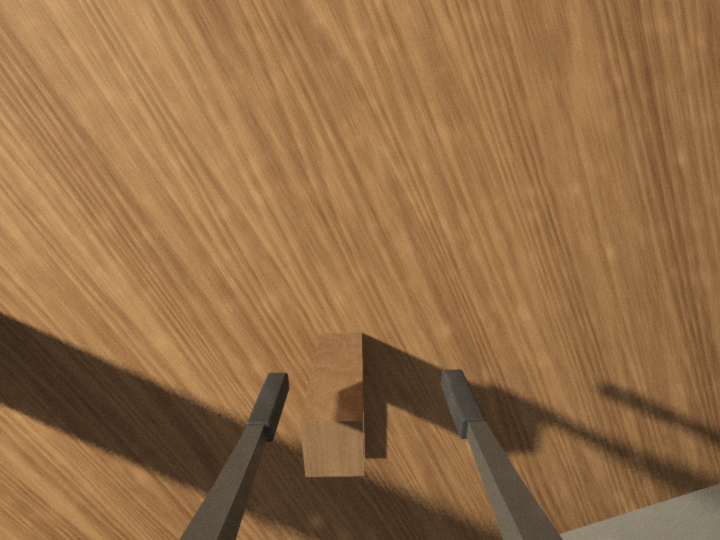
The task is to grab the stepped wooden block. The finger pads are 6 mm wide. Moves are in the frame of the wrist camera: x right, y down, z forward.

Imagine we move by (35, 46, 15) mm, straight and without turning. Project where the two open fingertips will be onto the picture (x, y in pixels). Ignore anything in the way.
(375, 471) and (512, 469)

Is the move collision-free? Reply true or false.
false

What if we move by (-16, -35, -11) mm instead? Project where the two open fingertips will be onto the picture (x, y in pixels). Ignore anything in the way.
(239, 296) and (405, 292)

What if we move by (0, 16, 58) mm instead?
(310, 374) and (416, 372)

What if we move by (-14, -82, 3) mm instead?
(255, 179) and (404, 176)

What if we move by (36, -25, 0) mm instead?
(379, 319) and (531, 316)
